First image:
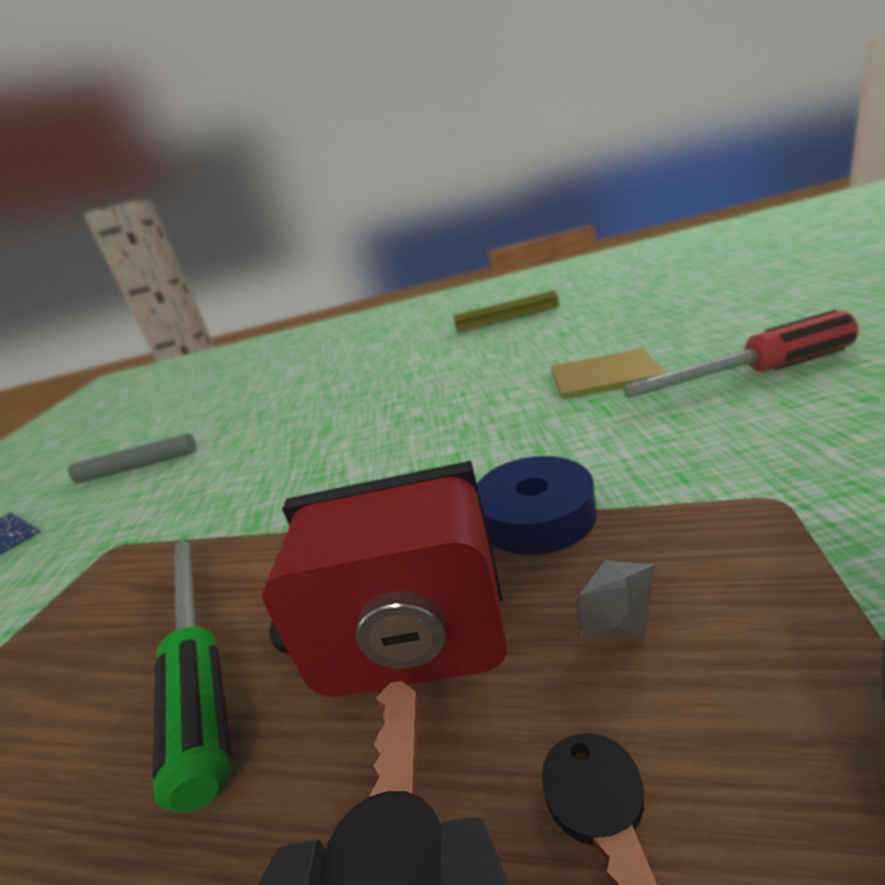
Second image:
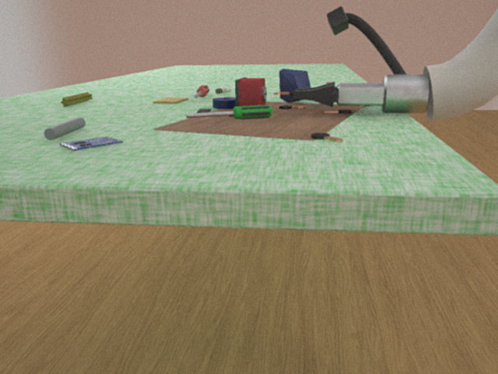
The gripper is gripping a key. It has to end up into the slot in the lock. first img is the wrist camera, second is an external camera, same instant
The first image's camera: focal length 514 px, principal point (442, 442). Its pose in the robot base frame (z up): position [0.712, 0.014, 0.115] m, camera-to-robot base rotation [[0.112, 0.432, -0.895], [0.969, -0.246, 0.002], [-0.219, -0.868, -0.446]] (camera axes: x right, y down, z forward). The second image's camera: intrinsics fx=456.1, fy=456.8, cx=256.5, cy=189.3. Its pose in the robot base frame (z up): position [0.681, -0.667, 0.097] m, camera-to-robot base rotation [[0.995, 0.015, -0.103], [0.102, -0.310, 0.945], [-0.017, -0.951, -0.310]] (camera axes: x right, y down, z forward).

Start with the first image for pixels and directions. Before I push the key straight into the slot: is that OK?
Yes. It's lined up and straight, so guide it straight in.

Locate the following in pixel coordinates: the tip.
(397, 686)

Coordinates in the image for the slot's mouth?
(400, 638)

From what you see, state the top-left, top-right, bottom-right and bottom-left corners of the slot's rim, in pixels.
(380, 638), (417, 631), (420, 639), (384, 646)

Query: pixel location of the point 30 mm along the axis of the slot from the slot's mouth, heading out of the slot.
(391, 773)

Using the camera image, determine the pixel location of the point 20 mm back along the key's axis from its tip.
(390, 787)

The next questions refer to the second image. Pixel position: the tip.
(274, 93)

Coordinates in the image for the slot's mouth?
(265, 93)

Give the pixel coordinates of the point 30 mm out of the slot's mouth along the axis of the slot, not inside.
(286, 93)

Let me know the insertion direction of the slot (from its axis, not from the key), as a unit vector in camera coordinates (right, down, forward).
[-0.98, -0.04, 0.19]

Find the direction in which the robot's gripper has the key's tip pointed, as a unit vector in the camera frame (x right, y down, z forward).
[-0.98, -0.05, 0.19]

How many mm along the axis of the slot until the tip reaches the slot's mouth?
12.4 mm

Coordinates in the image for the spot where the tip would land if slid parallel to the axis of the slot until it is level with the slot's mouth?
(265, 93)

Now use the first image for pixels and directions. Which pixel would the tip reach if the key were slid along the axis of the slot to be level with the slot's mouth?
(400, 638)
